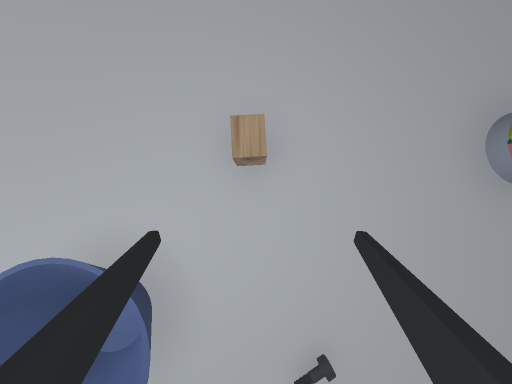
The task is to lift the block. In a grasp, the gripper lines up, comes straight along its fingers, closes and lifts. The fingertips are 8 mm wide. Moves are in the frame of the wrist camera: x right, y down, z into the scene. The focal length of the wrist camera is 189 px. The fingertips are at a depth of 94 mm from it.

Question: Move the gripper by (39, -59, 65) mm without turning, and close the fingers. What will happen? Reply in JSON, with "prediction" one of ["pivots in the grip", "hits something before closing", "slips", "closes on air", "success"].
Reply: {"prediction": "hits something before closing"}
